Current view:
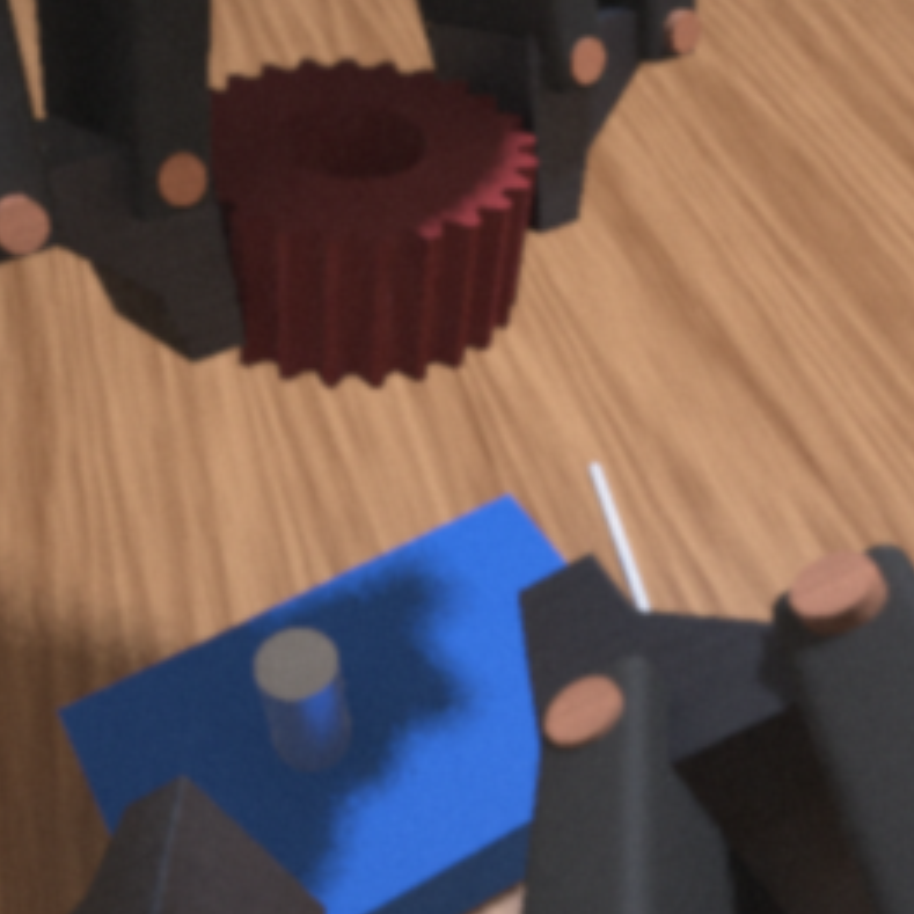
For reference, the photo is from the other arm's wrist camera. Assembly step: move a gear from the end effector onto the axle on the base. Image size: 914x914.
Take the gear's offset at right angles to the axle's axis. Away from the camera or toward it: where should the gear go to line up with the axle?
Toward it
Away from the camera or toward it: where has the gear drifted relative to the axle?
Away from it
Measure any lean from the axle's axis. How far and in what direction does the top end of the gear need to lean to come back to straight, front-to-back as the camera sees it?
4° toward the camera
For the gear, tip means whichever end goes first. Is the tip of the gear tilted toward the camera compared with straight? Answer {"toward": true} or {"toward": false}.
{"toward": true}
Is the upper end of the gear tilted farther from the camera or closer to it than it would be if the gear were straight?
farther
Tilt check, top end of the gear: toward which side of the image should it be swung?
Left
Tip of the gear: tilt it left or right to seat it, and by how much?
Right by 7°
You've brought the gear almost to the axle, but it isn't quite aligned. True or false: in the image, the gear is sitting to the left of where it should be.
False
